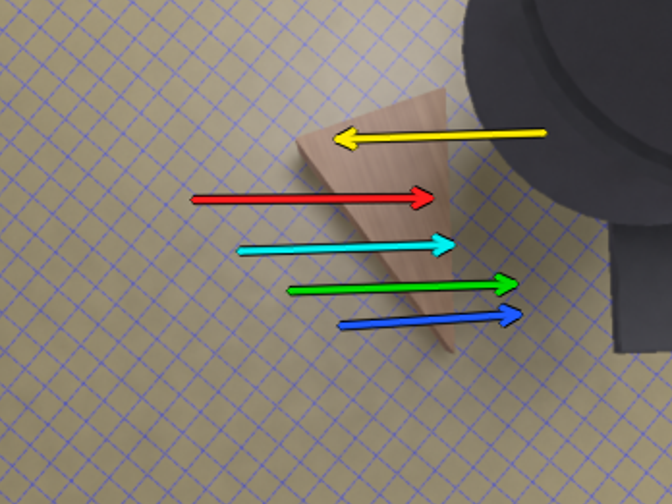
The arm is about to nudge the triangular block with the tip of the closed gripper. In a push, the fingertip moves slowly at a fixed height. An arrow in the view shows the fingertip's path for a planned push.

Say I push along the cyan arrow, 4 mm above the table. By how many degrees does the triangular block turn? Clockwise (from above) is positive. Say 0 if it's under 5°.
-39
